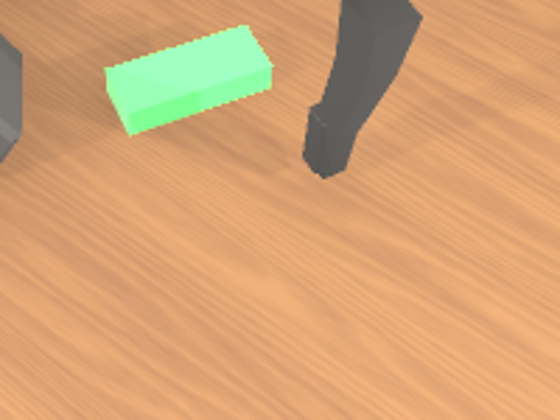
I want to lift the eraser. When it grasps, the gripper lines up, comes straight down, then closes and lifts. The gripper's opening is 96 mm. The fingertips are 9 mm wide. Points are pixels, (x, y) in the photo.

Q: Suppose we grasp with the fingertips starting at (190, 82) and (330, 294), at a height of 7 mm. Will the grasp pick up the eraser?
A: No
